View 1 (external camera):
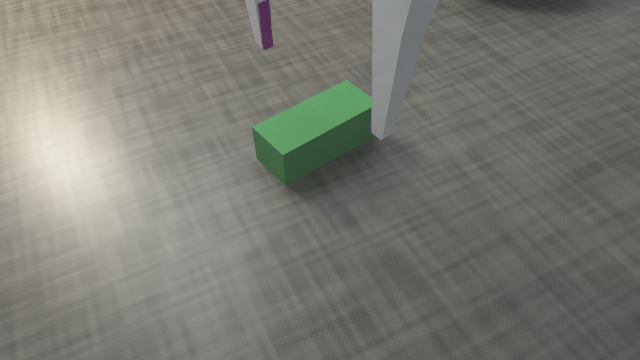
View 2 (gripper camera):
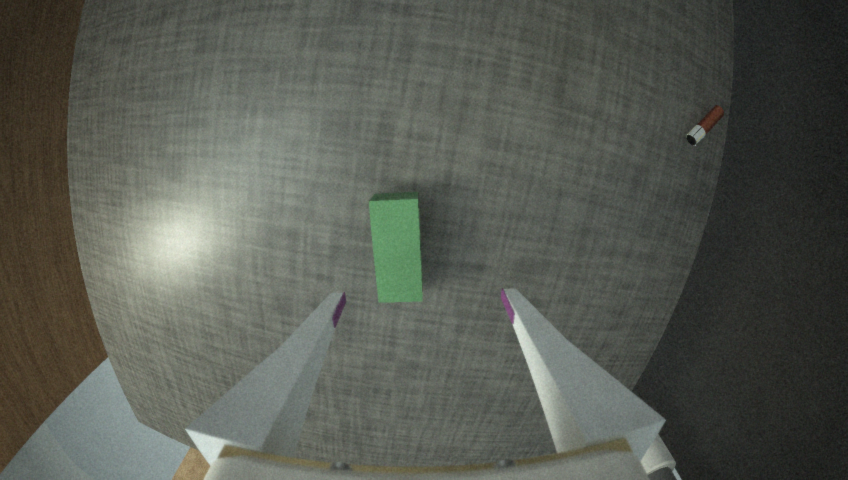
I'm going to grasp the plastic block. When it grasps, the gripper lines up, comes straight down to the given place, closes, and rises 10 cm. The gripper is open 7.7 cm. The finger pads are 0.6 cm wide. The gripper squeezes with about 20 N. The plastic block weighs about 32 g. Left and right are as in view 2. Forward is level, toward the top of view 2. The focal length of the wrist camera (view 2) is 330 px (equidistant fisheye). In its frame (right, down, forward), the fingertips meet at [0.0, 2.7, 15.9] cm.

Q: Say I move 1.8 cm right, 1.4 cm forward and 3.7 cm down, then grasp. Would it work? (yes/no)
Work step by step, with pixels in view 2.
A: Open fingertips: [387, 245] and [518, 241]
Their height above the table: 1.6 cm
Way in: a finger hits the plastic block at [385, 252].
Answer: no

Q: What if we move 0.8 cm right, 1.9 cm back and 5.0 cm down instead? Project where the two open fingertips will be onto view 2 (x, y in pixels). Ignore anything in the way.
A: [377, 285] and [494, 282]

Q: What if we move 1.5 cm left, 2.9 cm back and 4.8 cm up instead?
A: [299, 404] and [480, 407]

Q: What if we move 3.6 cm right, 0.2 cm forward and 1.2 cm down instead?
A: [417, 284] and [559, 278]

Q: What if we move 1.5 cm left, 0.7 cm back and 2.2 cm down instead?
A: [330, 288] and [465, 286]
